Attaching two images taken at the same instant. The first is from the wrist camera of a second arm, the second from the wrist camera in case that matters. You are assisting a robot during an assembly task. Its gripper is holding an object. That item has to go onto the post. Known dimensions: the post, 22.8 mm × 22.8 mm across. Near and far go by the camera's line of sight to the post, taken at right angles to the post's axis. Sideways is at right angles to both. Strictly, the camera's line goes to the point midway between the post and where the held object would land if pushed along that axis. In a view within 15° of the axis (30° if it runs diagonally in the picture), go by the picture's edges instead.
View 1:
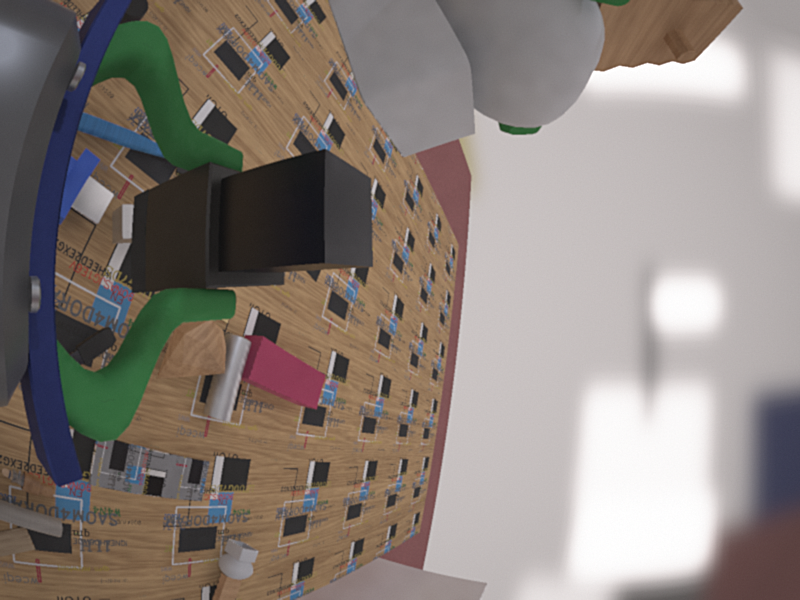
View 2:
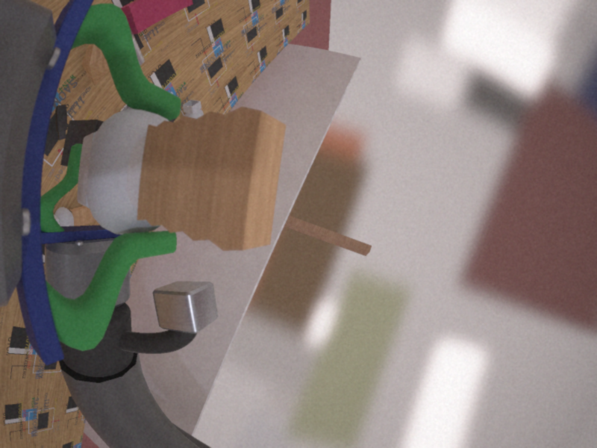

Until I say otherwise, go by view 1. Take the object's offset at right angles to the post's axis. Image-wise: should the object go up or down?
Down
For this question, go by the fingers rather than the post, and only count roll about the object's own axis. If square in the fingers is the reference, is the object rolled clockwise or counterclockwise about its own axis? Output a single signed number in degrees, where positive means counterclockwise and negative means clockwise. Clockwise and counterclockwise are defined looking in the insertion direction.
+1
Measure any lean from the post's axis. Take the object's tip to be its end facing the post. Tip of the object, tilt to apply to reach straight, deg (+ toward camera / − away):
-11°
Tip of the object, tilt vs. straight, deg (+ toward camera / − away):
11°
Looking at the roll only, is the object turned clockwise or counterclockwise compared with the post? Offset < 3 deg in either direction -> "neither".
neither
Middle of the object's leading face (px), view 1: [367, 78]
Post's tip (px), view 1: [351, 213]
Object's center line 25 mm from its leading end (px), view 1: [486, 40]
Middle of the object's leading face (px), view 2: [107, 171]
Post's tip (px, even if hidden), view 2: [139, 152]
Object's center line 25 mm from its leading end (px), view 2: [129, 172]
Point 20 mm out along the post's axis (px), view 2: [164, 156]
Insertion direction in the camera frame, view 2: [-0.95, -0.24, 0.17]
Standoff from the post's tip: 8.9 mm
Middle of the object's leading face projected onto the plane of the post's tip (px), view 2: [98, 169]
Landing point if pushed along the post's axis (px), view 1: [328, 89]
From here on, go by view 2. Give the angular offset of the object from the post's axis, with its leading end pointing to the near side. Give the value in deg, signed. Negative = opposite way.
-15
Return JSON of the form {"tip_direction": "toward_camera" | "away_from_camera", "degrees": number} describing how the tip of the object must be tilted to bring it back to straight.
{"tip_direction": "toward_camera", "degrees": 15}
